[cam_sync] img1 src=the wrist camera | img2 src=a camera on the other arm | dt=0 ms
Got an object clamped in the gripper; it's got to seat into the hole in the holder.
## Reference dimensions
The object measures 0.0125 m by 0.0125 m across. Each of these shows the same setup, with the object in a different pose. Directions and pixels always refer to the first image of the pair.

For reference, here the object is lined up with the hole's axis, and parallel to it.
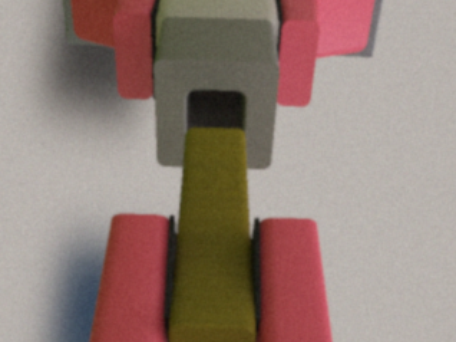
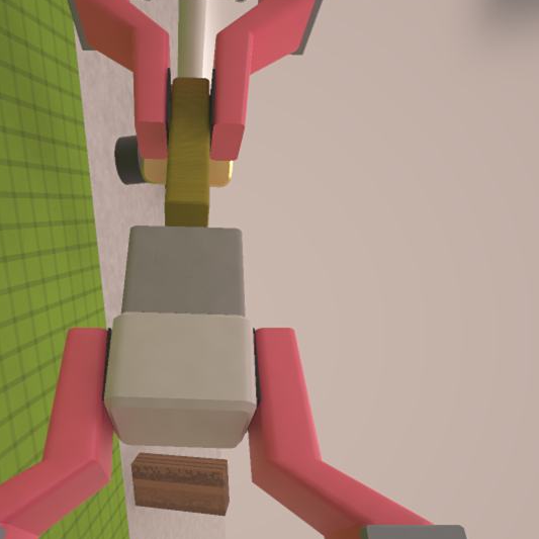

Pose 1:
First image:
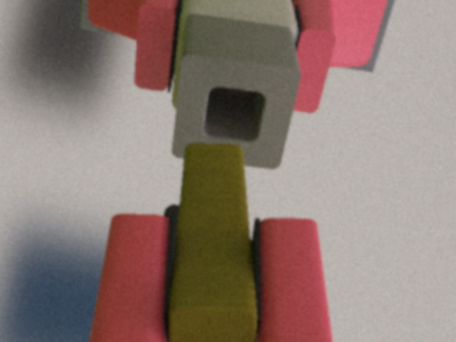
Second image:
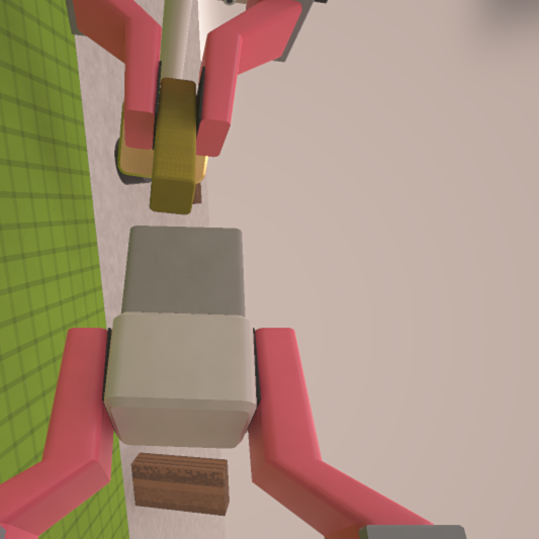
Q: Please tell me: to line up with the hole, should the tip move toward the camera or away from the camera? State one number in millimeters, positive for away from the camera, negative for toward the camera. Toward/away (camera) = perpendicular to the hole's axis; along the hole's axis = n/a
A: -1.3
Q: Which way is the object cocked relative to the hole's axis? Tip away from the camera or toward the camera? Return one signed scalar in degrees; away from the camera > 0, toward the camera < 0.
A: 7
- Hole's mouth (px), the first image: (233, 115)
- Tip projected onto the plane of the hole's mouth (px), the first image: (214, 120)

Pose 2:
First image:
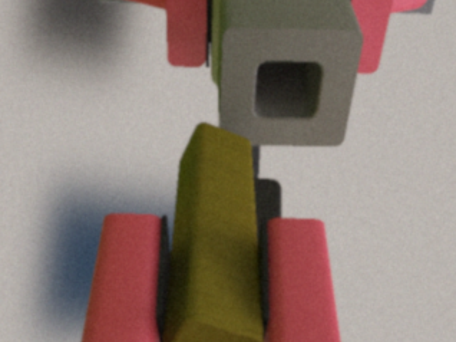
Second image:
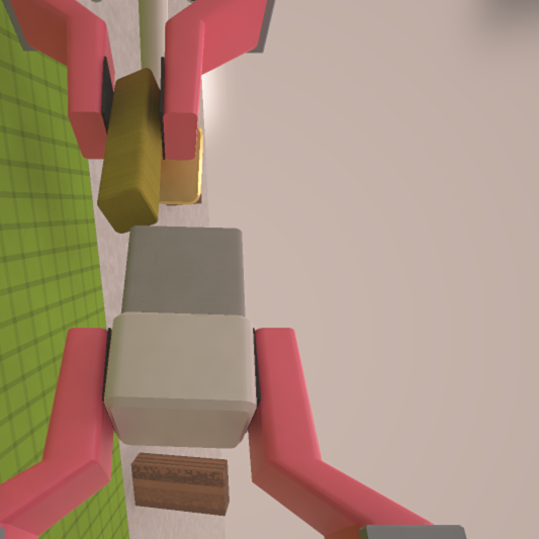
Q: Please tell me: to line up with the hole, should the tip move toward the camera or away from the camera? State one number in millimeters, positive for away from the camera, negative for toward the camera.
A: -9.4
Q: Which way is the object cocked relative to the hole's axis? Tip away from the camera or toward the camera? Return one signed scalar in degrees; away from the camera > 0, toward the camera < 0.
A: 5
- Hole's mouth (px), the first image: (287, 91)
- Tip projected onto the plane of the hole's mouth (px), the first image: (214, 136)
